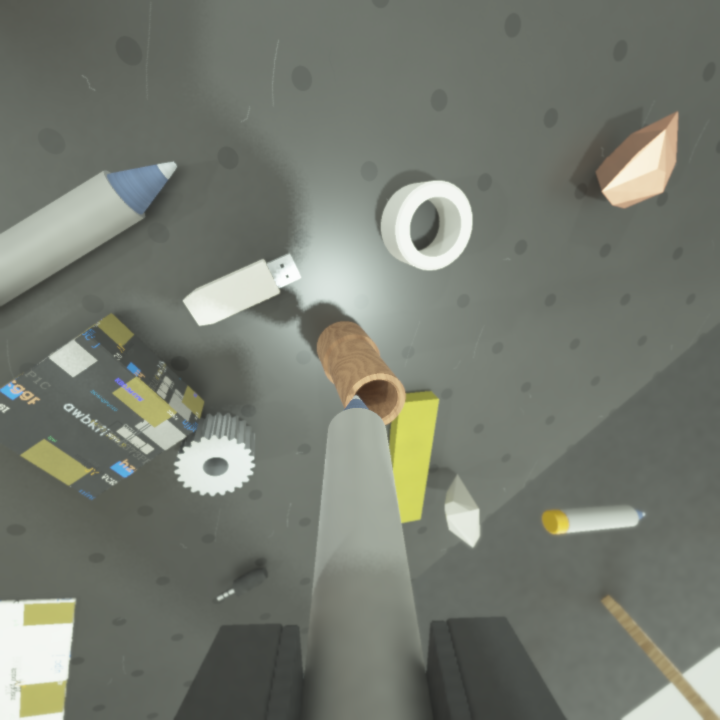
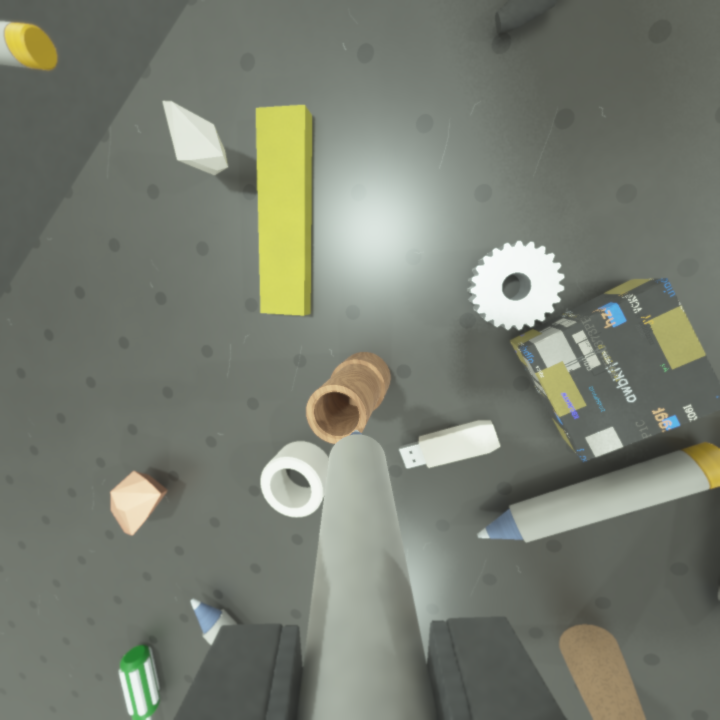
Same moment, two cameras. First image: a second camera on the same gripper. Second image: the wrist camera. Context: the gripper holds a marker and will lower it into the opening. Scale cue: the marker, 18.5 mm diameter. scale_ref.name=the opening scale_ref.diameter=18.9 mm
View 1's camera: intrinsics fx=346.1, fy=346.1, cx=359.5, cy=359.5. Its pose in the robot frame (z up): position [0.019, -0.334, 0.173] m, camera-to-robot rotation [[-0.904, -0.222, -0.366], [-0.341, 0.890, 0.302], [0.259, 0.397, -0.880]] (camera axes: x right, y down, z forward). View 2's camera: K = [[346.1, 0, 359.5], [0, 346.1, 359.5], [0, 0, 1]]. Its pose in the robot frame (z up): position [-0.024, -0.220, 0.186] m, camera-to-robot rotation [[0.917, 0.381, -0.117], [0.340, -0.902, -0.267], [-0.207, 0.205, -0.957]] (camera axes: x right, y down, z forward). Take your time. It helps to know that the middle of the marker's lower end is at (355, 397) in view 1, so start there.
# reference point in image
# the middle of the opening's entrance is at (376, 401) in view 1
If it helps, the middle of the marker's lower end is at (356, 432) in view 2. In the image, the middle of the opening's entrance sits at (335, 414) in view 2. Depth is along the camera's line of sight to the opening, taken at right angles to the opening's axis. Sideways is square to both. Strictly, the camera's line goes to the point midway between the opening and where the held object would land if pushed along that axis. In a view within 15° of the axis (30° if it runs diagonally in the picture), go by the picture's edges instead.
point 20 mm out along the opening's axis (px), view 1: (393, 431)
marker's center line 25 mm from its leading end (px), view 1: (357, 438)
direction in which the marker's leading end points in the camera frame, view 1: [-0.03, -0.40, 0.91]
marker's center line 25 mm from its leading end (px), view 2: (357, 465)
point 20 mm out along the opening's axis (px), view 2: (319, 435)
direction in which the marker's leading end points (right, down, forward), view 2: [-0.03, -0.22, 0.98]
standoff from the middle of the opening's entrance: 3.2 mm
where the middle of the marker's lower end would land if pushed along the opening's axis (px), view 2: (358, 428)
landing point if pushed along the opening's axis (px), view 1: (353, 393)

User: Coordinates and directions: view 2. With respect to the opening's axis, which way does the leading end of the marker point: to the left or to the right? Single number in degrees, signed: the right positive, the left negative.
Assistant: -13

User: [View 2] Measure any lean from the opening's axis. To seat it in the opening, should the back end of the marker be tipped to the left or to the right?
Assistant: left

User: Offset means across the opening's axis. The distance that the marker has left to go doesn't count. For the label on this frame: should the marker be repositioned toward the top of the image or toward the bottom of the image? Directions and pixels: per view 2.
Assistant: Top

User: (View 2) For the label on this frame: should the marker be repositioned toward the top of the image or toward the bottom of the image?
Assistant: Top

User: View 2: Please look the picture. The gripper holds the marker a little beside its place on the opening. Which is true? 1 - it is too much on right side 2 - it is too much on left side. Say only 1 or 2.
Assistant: 1

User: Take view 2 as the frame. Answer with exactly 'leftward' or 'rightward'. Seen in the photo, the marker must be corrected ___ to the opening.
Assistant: leftward

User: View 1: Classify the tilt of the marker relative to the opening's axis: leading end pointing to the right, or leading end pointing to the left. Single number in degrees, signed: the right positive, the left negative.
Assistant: 12

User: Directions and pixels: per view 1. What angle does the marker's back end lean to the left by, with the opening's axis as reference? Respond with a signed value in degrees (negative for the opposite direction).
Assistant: 12
